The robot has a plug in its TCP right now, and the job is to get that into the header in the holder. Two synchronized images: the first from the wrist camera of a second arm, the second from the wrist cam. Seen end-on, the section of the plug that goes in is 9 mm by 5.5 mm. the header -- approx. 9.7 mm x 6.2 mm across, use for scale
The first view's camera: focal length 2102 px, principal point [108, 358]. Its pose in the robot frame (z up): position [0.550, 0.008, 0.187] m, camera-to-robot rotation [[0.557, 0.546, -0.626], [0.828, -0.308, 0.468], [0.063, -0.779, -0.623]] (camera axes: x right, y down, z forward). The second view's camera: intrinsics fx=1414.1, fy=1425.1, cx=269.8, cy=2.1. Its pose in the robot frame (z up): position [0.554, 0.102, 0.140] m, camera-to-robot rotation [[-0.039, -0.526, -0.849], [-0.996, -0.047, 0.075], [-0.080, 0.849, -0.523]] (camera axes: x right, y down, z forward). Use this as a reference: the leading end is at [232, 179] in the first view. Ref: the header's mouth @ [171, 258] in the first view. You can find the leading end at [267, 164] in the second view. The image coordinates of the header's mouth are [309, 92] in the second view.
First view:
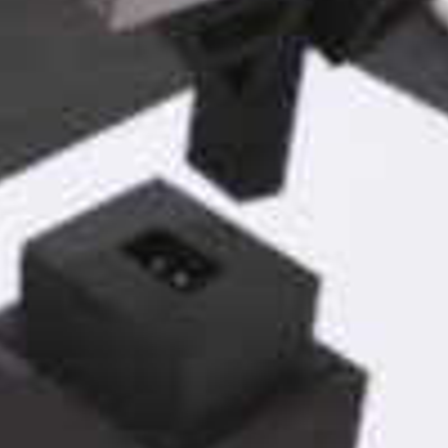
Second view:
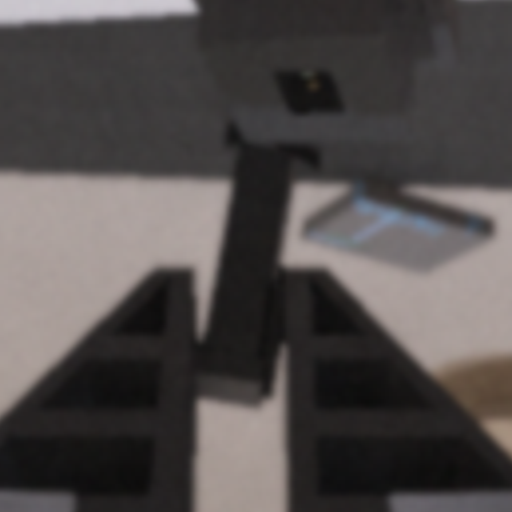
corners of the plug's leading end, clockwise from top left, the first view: [180, 163], [228, 153], [286, 196], [237, 208]
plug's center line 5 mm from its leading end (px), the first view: [240, 130]
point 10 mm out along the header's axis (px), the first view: [180, 170]
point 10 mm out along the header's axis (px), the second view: [303, 182]
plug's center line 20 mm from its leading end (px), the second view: [231, 369]
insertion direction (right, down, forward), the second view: [0.08, -0.85, 0.52]
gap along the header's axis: 9.9 mm
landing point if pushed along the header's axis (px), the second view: [275, 74]
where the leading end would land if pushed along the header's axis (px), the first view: [222, 268]
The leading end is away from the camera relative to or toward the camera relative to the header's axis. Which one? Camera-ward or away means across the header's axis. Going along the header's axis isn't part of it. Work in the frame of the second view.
toward
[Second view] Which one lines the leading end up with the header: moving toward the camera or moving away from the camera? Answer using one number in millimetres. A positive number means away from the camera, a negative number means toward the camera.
3.3
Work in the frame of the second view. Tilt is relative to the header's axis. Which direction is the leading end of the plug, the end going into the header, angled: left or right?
right
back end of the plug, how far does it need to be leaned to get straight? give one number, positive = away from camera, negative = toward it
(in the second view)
-4°
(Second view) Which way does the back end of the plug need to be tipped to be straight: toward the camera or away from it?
The back end needs to be tipped toward the camera.
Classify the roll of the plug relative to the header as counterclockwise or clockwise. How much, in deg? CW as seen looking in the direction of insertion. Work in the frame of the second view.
clockwise, 12°
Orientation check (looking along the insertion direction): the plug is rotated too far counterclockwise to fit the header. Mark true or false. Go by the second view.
False
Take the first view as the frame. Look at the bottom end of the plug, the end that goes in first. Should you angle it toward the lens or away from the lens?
away
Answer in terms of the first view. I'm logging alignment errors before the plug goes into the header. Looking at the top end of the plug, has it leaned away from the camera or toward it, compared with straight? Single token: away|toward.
away
